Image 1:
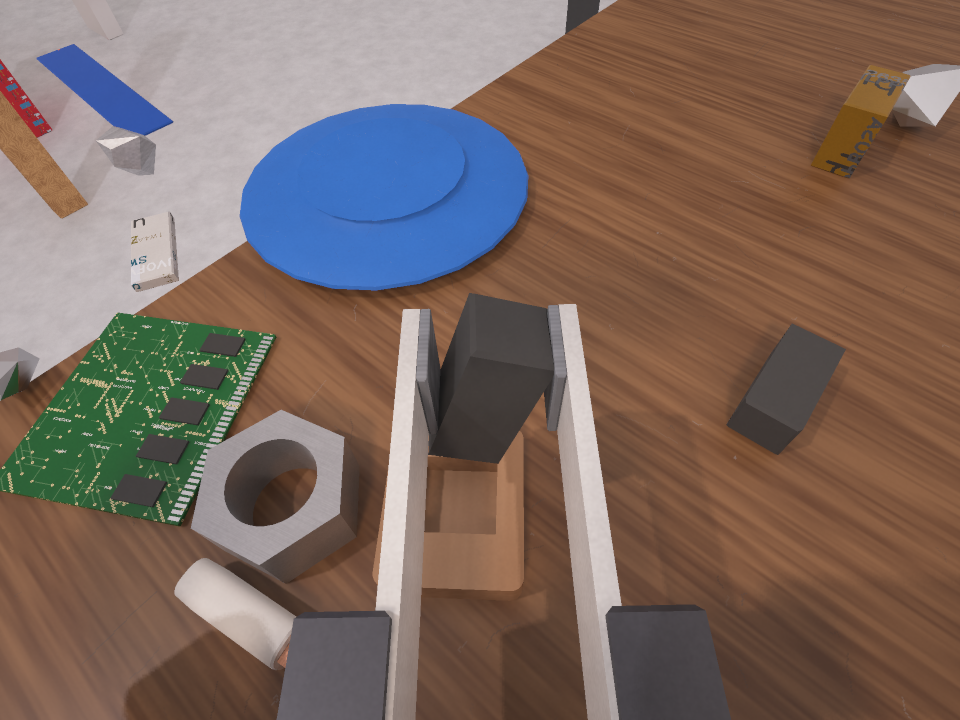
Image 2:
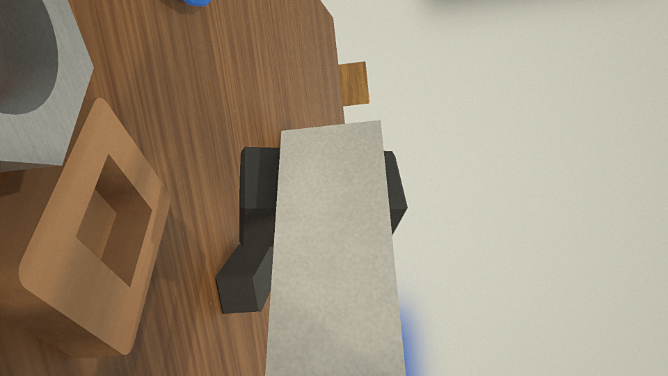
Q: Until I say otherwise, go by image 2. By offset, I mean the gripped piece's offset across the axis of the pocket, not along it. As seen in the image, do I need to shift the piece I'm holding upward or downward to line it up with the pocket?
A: downward
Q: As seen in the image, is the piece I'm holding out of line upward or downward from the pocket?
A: upward
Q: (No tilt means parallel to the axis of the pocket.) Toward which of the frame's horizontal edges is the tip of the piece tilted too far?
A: Toward the top edge
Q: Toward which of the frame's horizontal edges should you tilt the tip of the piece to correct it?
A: Toward the bottom edge
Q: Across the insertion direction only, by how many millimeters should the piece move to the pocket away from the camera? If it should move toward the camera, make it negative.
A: -6 mm
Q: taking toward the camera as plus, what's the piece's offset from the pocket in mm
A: -6 mm
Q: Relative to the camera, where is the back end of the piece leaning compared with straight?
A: Away from the camera
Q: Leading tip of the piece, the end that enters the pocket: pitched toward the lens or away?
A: Toward the lens
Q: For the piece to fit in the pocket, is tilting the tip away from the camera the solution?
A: Yes
